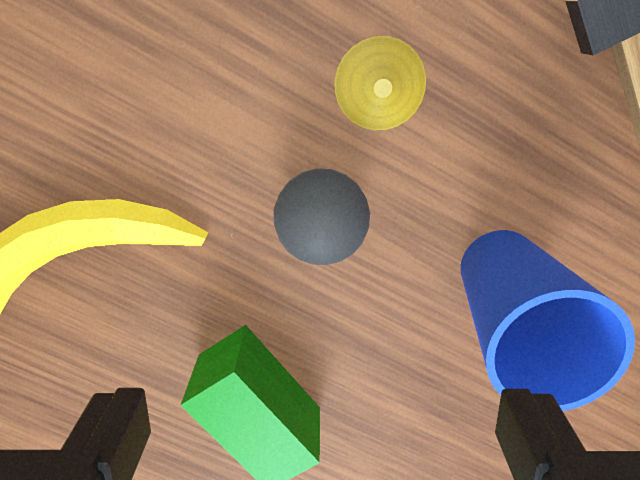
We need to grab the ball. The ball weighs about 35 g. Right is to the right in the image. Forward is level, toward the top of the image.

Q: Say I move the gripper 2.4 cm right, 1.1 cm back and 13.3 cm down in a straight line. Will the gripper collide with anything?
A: Yes.
